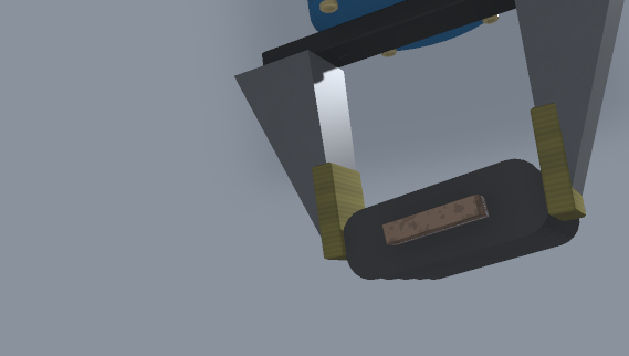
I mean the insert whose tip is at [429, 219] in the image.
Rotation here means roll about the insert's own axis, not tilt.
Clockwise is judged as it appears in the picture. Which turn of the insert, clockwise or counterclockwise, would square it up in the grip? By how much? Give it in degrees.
clockwise, 6°
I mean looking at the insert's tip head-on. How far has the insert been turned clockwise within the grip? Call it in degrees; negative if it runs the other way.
-6
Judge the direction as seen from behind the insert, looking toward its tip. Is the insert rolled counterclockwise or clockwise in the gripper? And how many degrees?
clockwise, 6°
